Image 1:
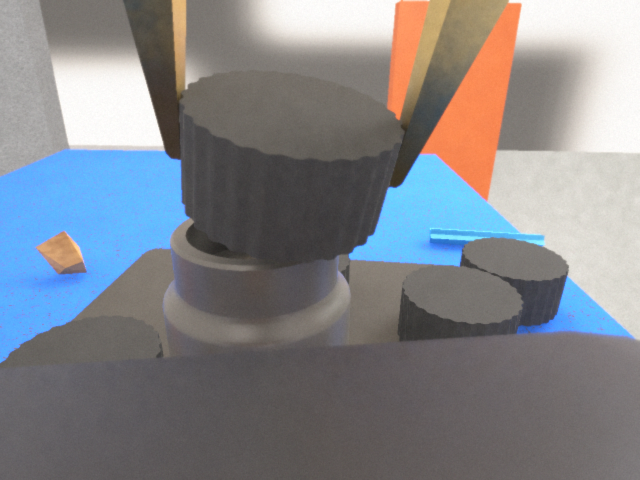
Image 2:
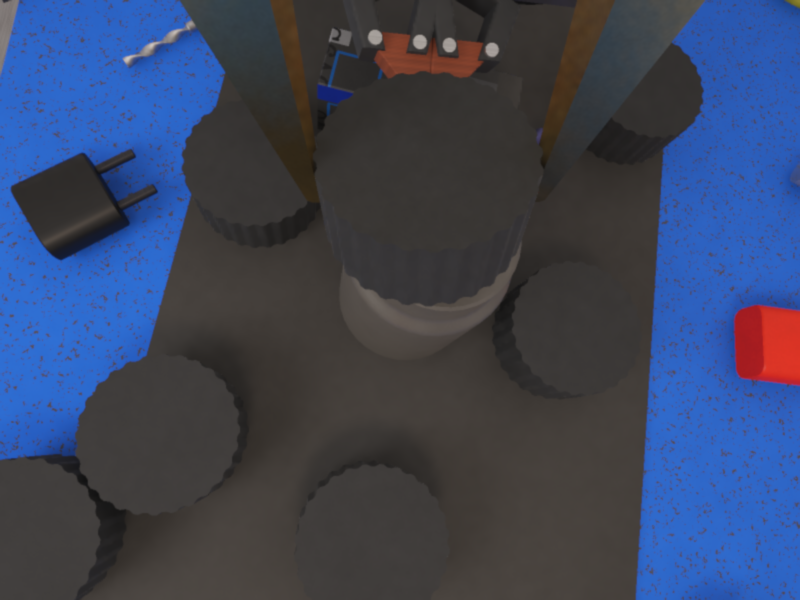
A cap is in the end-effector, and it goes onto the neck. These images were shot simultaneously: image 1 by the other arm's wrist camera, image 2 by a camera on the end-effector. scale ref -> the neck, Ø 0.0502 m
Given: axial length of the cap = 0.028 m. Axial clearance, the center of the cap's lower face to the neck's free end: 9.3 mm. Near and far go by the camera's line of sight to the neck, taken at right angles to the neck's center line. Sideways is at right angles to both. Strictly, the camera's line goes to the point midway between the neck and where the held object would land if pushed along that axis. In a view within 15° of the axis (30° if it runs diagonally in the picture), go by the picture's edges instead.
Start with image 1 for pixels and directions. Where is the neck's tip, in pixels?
[256, 229]
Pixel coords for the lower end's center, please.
[283, 200]
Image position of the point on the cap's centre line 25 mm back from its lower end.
[294, 119]
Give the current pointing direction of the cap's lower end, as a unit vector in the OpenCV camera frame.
[-0.16, 0.79, 0.59]
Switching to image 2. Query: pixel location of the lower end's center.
[423, 218]
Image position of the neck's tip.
[444, 231]
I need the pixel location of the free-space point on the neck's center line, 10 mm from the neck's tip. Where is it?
[451, 219]
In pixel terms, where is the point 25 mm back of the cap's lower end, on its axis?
[427, 162]
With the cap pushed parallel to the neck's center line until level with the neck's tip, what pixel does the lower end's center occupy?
[418, 229]
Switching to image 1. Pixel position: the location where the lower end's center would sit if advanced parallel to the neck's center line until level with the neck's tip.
[283, 229]
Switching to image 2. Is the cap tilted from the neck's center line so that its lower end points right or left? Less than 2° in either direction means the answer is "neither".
Right
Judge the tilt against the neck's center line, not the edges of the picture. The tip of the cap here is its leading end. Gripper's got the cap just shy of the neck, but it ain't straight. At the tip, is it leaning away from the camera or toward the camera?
Toward
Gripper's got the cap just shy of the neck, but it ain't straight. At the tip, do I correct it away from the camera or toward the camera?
Away
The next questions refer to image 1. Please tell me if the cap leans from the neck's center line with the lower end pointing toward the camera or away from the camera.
Away
